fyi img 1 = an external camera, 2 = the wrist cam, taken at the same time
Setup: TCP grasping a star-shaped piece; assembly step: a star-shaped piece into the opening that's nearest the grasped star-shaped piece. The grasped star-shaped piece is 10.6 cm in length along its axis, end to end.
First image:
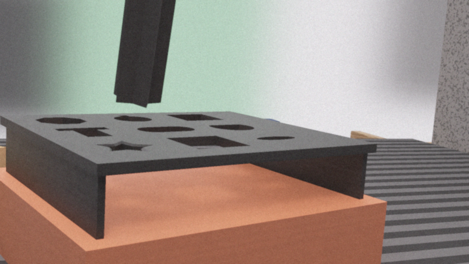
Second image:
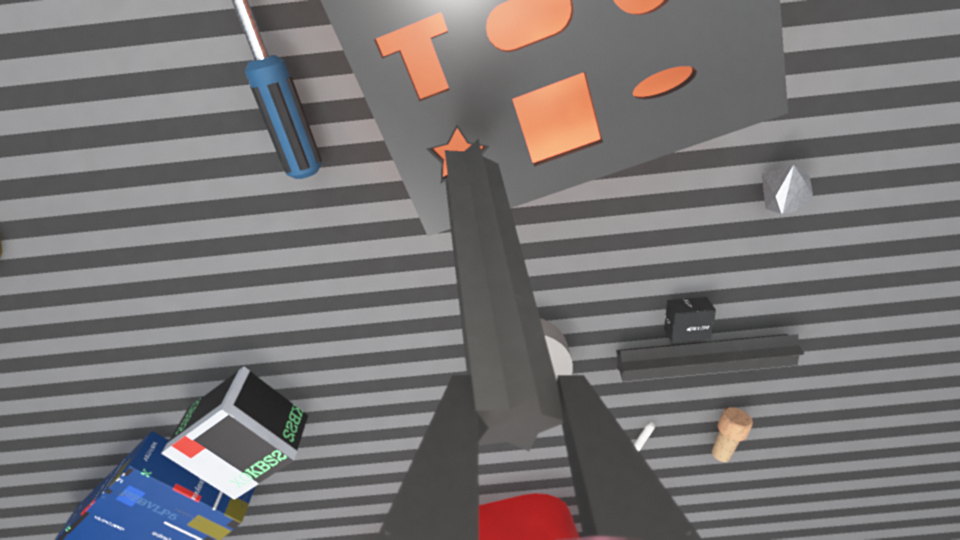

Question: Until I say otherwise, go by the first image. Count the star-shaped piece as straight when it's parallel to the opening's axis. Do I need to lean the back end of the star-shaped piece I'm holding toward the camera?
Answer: No.
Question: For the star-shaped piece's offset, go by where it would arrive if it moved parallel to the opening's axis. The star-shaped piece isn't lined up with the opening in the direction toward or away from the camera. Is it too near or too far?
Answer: Too far
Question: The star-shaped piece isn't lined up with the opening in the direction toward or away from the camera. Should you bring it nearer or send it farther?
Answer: Nearer
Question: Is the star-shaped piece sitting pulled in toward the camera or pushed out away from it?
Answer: Pushed out away from the camera, 3.8 mm.
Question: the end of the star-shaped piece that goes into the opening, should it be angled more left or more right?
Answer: right
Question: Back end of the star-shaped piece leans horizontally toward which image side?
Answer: Right
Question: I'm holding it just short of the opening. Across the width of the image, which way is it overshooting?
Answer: To the right.
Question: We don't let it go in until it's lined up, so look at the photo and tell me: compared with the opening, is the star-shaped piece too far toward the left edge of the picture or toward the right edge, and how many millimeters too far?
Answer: Toward the right edge, 3.2 mm
